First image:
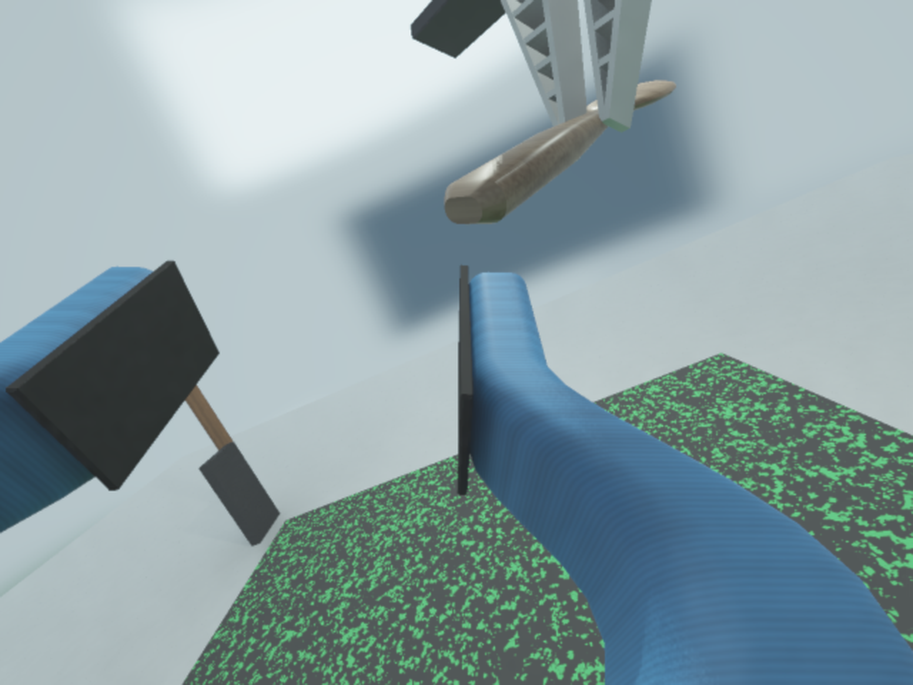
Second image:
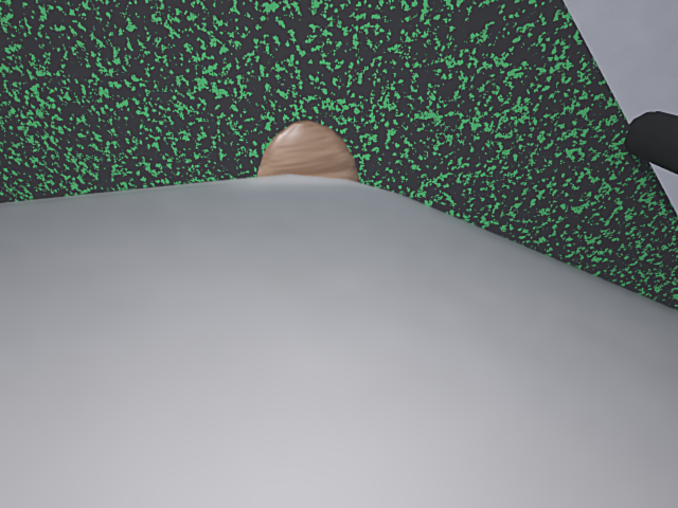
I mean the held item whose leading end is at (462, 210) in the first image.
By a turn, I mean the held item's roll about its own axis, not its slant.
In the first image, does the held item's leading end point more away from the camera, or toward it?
Toward

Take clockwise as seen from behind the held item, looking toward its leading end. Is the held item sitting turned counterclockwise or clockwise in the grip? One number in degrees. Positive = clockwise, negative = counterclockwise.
-16.0

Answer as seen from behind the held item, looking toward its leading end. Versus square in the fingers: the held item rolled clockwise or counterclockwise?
Counterclockwise
